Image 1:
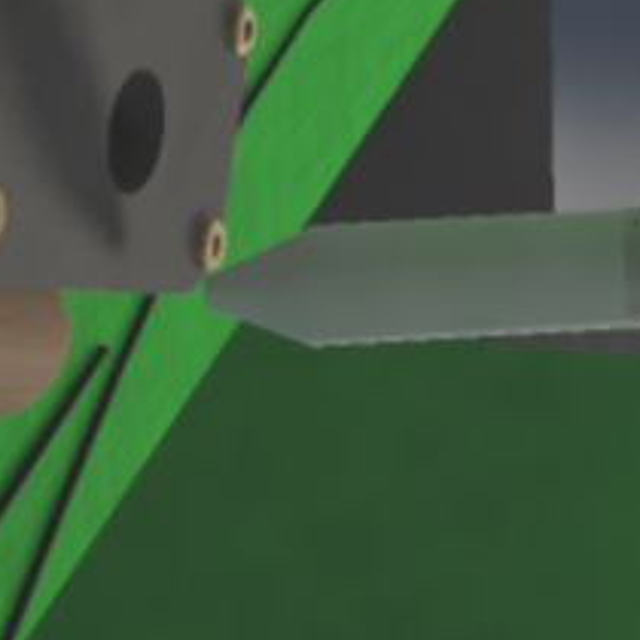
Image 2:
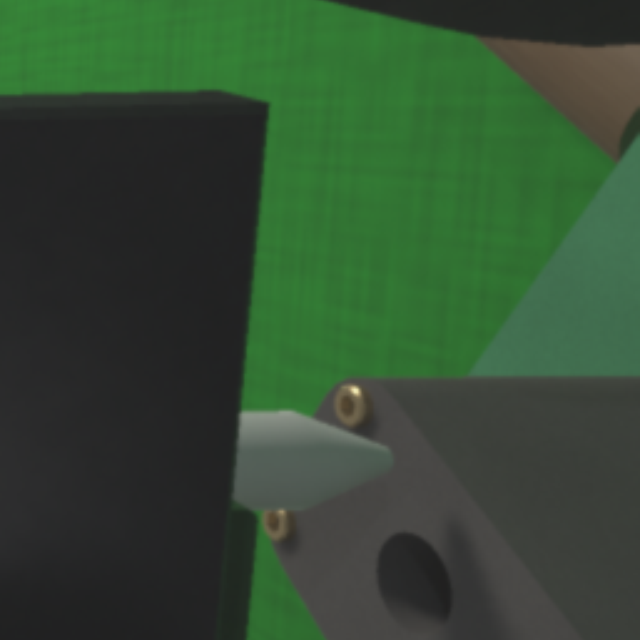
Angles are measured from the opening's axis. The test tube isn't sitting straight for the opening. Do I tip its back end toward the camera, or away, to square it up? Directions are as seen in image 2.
Toward
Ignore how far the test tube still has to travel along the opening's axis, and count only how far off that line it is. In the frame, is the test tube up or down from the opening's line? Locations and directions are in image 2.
It's up from the line in the frame.
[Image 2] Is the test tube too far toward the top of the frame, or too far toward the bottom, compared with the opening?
Too far toward the top
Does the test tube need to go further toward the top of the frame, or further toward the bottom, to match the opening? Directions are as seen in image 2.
Further toward the bottom
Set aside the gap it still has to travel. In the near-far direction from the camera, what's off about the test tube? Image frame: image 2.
It's too near the camera.
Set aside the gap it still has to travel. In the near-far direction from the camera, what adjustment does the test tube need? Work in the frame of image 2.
Move it farther from the camera.
